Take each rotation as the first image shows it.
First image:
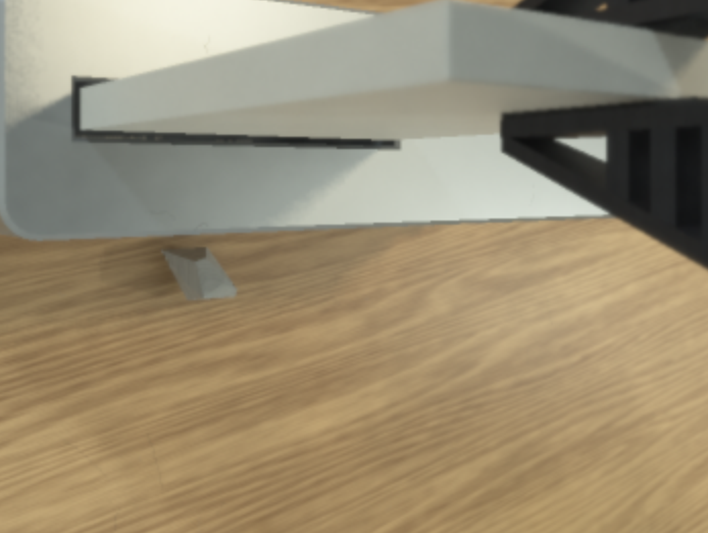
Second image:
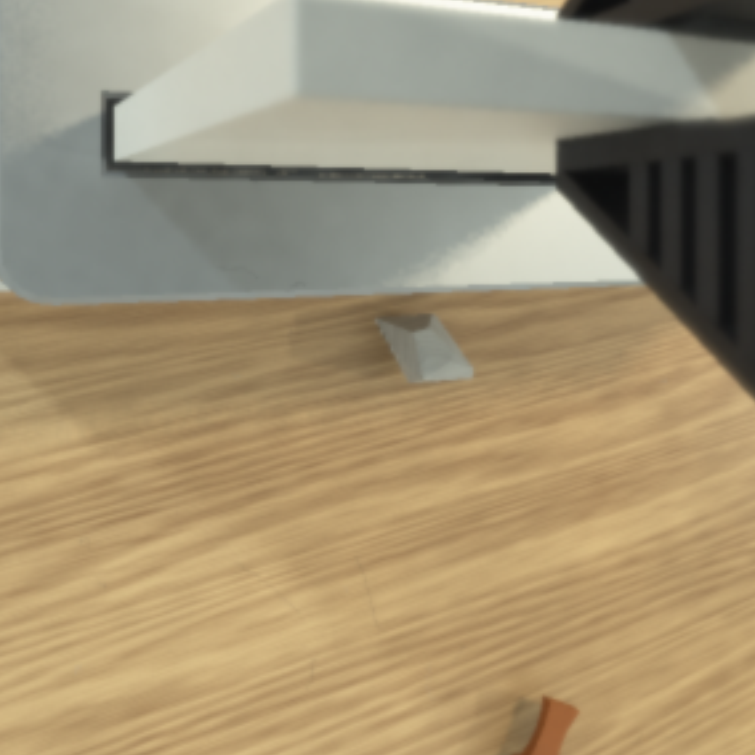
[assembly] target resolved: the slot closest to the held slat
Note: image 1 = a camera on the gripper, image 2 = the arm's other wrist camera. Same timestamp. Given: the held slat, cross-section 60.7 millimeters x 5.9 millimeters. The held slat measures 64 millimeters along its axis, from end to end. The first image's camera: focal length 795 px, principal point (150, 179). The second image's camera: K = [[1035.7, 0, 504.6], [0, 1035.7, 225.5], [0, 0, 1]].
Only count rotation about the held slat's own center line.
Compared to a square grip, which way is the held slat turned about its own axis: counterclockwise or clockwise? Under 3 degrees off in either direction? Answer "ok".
ok
